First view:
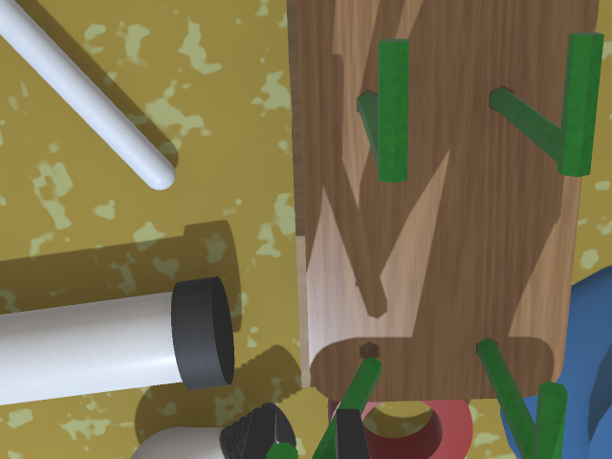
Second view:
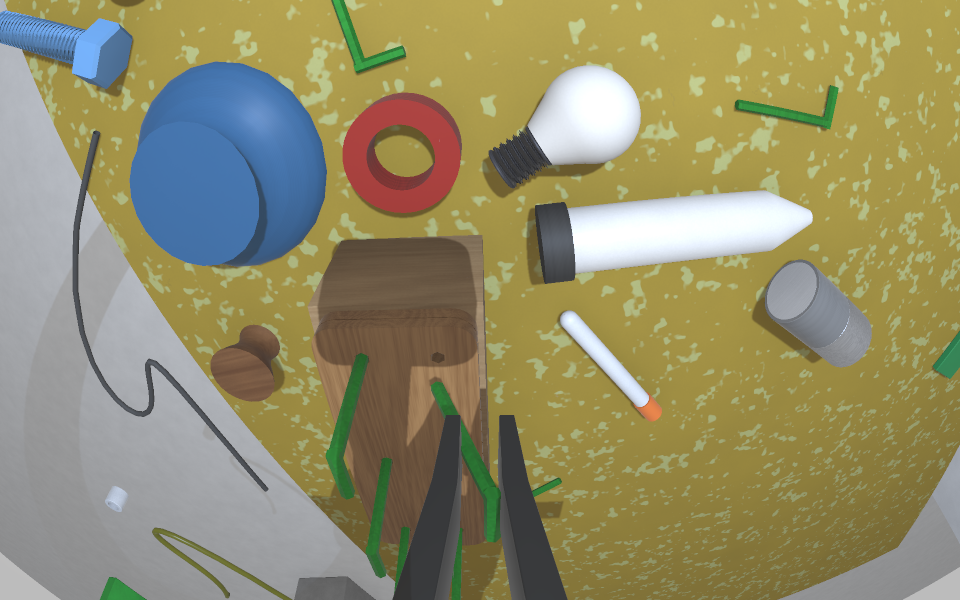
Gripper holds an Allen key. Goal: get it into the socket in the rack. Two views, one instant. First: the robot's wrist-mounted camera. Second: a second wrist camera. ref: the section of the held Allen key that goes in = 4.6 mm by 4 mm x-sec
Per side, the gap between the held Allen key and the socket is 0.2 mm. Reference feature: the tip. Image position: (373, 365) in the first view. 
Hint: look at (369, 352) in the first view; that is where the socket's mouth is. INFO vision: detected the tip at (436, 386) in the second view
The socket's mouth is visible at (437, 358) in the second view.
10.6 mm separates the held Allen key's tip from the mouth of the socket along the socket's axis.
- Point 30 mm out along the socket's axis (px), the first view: (382, 433)
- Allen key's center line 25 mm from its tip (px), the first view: (334, 441)
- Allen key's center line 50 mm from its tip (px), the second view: (494, 502)
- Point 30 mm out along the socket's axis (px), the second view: (430, 424)
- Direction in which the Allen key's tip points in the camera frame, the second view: [-0.35, -0.45, 0.82]
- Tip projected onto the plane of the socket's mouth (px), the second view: (438, 365)
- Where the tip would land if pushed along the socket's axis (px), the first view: (369, 340)
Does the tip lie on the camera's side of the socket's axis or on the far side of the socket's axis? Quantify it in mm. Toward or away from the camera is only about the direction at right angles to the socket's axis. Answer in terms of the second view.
Far side, 2.9 mm
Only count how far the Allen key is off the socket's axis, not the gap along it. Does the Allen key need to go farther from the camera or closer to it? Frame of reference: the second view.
Closer to the camera, by 2.9 mm.
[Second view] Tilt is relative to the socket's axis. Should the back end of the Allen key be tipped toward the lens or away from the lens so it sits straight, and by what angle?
Away from the lens, 7°
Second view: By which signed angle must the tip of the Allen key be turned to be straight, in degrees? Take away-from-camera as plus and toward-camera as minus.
-7°
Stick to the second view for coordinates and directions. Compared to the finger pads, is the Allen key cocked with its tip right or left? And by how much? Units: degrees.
Left, 20 degrees
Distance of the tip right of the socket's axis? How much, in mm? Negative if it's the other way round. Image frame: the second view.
0.6
